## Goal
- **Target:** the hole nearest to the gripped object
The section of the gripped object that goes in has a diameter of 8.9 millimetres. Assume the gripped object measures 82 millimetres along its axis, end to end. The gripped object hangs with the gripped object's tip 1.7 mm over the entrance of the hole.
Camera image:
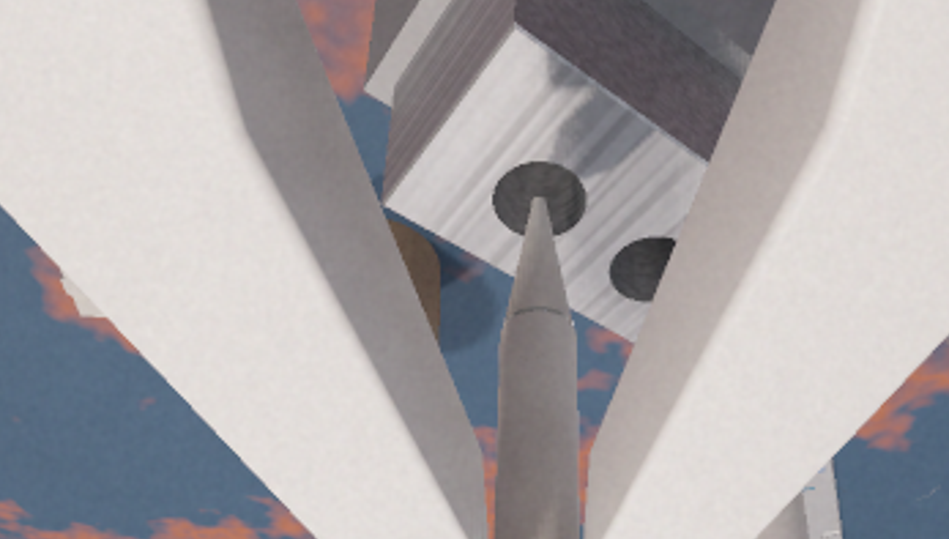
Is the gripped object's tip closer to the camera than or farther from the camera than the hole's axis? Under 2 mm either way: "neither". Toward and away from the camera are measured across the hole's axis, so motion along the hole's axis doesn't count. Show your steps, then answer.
Tip at (539, 201), hole at (539, 201)
Gap along the axis ≈ 1.7 mm
Pushed straight in, it lands at (539, 192)
Its miss has a component of 8.9 px closer to the camera
Scale that way ≈ 6.03 px/mm
Offset = 8.9 / 6.03 = 1.5 mm
So: neither
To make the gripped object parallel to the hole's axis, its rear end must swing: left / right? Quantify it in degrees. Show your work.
Tip at (539, 201)
50 mm back along its center line: (536, 520)
If it were straight, that would be at (536, 520)
The difference has a component of 0.1 px right
At about 9.0 px/mm, that's 0.1 / 9.0 = 0.0 mm
Its rear end leans asin(0.0 / 50) = 0° that way
So: 0°
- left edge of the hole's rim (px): (492, 201)
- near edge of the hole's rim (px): (540, 161)
